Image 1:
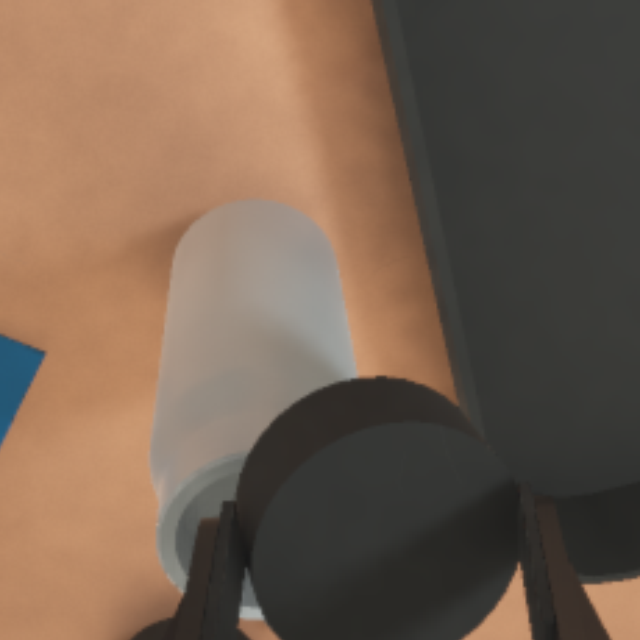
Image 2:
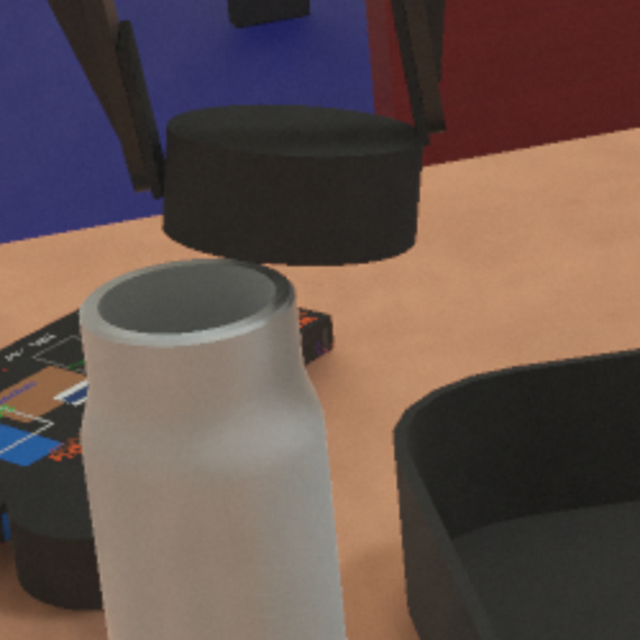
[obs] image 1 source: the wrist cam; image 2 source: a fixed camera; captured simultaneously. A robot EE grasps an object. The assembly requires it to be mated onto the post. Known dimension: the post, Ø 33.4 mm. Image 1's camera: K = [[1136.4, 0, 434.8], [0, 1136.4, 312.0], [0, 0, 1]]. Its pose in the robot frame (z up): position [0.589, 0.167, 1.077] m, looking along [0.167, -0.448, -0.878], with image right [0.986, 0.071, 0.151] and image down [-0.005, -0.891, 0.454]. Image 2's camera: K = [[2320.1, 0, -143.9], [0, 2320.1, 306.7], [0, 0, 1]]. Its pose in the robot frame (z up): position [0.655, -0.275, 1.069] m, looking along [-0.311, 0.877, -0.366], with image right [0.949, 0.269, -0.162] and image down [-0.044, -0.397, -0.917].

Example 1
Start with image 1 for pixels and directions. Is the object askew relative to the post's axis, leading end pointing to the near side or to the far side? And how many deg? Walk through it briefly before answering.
Leading end at (364, 495)
10 mm back along its center line: (380, 527)
If it were straight, that would be at (370, 536)
The difference has a component of 6.9 px to the near side
At about 5.58 px/mm, that's 6.9 / 5.58 = 1.2 mm
Its rear end leans asin(1.2 / 10) = 7° that way, so its leading end points to the far side
So: 7 degrees to the far side

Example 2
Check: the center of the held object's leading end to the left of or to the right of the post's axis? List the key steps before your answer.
Leading end at (364, 495), post at (263, 540)
Gap along the axis ≈ 5.1 mm
Pushed straight on, it lands at (360, 475)
Its miss has a component of 102.6 px right
Scale that way ≈ 6.46 px/mm
Offset = 102.6 / 6.46 = 15.9 mm
So: right

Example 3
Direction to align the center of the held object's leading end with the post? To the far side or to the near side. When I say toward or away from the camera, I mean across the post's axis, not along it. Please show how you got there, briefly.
Image 1: leading end at (364, 495), post at (263, 540)
Image 2: leading end at (287, 234), post at (185, 297)
Let g be the gap along the axis, d the offset away from image 1's camera, and s the offset to the right in image 1
s ≈ 15.9 mm
In image 1 it looks -5.7 mm out along the axis: 0.62 g + 0.78 d - 0.05 s = -5.7
In image 2 it looks 8.0 mm out along the axis: 0.92 g - 0.38 d - 0.04 s = 8.0
Solving: g = 5.1 mm, d = -10.4 mm
So: far side

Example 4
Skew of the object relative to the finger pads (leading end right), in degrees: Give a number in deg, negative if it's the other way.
-15

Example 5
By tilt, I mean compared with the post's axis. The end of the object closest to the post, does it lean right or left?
It leans left.

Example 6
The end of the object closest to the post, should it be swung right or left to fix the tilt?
It should be swung right.

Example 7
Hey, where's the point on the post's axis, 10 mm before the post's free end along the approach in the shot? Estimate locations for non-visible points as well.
(265, 582)

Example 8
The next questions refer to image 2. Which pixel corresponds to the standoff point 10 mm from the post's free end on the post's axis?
(178, 237)

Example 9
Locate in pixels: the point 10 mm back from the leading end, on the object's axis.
(291, 171)

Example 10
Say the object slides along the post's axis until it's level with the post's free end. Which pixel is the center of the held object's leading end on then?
(290, 264)
